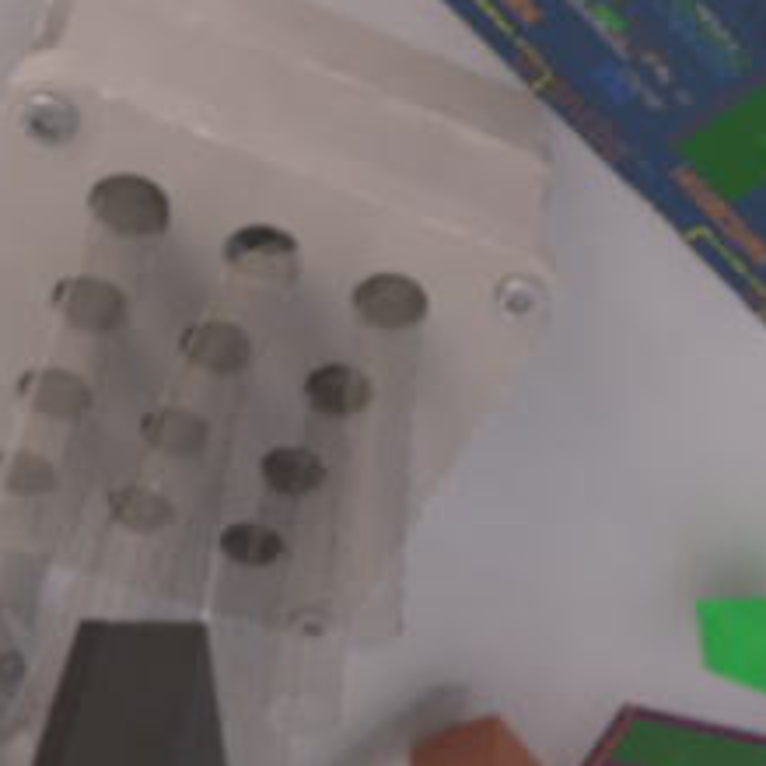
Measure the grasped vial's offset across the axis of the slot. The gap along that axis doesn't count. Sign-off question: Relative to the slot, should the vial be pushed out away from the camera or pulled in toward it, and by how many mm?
Out away from the camera, 3 mm
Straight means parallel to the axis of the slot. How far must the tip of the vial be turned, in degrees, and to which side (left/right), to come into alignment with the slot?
9 degrees, left
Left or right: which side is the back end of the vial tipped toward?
Left
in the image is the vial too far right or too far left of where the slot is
too far right
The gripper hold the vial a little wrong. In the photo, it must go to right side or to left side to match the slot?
Left side
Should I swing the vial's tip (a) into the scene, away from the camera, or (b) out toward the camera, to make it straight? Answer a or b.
a
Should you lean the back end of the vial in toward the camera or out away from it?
toward
